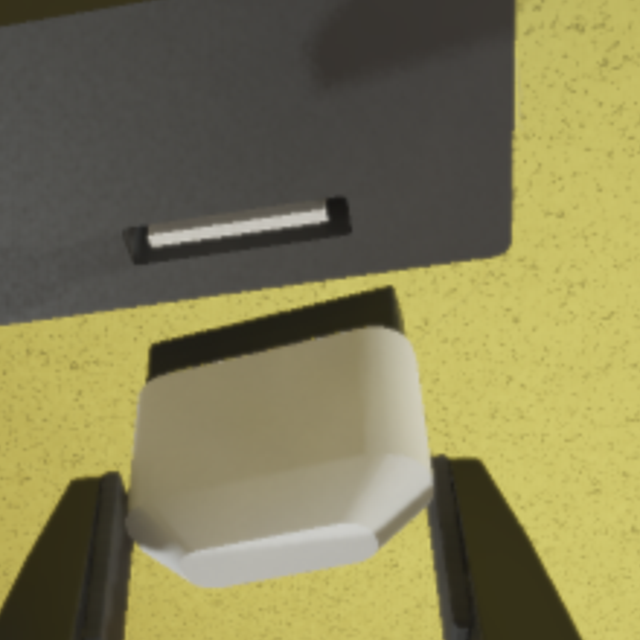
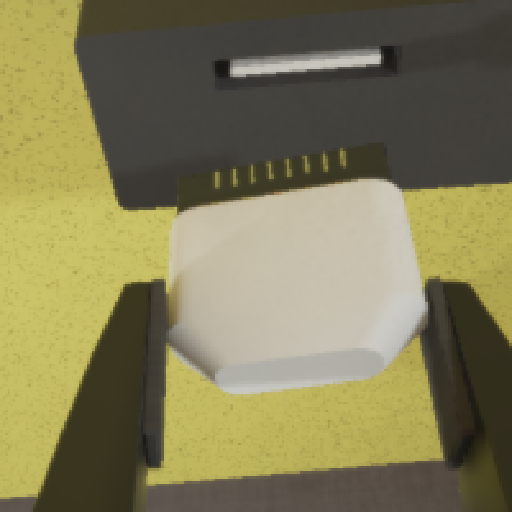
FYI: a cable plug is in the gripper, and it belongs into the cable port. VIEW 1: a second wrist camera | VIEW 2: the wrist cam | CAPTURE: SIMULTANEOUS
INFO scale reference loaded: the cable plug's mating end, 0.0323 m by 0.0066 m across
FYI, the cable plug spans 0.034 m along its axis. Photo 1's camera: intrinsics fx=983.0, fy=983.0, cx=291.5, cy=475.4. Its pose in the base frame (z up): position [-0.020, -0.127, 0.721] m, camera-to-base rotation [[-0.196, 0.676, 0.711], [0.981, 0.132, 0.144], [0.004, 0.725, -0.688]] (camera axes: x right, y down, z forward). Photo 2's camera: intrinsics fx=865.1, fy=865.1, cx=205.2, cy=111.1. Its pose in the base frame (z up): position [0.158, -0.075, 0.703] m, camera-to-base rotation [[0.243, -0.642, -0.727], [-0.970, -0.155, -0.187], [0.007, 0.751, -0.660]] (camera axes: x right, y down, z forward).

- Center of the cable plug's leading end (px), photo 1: (274, 331)
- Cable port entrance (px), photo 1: (236, 231)
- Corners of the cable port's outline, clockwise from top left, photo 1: (119, 229), (347, 195), (352, 234), (133, 266)
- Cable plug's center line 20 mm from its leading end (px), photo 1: (276, 453)
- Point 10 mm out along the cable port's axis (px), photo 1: (235, 278)
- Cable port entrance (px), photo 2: (306, 68)
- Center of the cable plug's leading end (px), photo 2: (282, 172)
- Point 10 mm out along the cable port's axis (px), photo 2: (311, 107)
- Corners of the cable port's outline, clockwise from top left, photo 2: (210, 61), (402, 44), (400, 75), (214, 90)
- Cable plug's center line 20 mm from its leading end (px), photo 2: (291, 279)
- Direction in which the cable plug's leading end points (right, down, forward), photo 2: [0.00, -0.69, 0.73]
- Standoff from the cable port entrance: 2.3 cm
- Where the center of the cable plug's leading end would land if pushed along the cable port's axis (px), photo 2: (274, 76)
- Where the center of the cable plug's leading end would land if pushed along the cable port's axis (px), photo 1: (273, 219)

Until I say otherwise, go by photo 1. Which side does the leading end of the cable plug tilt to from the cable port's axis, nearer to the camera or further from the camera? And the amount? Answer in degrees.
0°

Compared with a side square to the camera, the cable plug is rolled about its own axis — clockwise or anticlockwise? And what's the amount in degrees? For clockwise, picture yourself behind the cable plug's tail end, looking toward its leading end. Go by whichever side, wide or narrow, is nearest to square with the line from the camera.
17° anticlockwise

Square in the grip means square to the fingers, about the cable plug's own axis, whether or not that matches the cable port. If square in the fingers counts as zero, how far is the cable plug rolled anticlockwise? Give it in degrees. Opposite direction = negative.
+14

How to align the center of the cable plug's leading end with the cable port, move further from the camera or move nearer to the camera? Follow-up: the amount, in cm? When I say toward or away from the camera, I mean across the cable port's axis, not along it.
0.2 cm further

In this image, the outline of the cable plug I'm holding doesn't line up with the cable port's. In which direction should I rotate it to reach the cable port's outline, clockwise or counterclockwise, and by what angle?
Clockwise, 8°.

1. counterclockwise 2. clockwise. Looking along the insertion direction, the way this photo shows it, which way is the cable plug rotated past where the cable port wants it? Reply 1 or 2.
1
